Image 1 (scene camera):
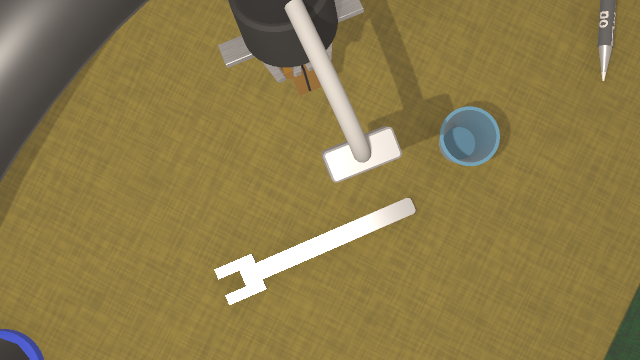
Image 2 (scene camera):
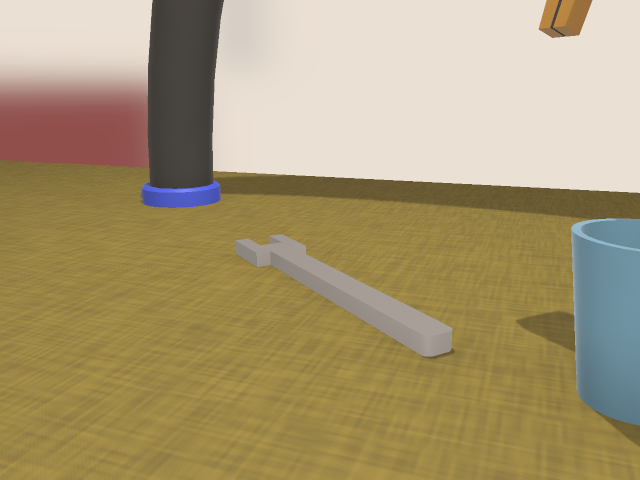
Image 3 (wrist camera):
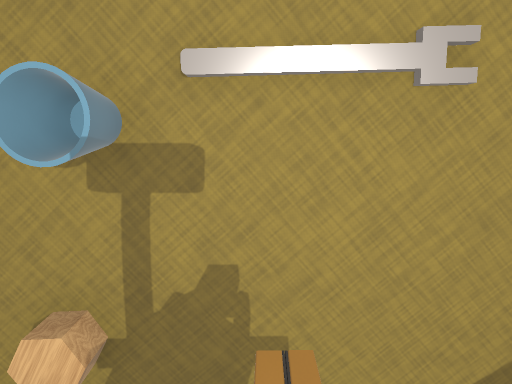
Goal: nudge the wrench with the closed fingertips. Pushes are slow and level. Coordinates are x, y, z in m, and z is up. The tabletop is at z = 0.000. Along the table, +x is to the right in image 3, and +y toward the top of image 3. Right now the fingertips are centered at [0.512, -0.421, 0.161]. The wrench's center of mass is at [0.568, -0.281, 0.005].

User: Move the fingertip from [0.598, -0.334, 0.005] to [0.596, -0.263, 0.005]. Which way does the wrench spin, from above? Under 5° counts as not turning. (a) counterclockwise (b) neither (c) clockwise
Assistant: a
